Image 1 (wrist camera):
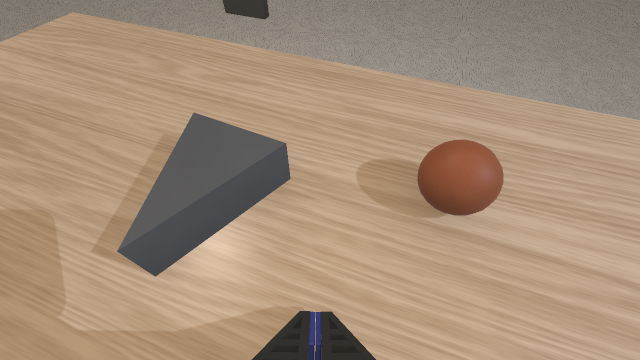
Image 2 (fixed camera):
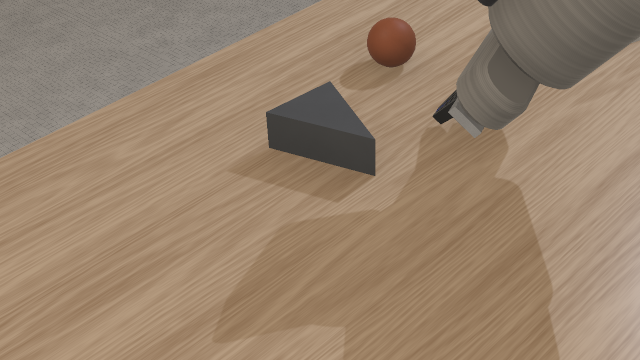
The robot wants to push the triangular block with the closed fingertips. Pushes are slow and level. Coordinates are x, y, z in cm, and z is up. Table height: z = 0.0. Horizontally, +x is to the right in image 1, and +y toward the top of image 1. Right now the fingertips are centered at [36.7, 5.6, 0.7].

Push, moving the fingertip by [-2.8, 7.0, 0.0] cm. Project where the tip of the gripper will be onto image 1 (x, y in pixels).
[262, 171]

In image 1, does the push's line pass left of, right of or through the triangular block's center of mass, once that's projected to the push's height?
Right of it

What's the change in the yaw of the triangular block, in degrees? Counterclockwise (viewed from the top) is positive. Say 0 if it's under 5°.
18

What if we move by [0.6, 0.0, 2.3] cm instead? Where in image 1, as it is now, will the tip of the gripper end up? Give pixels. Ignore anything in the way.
[337, 307]
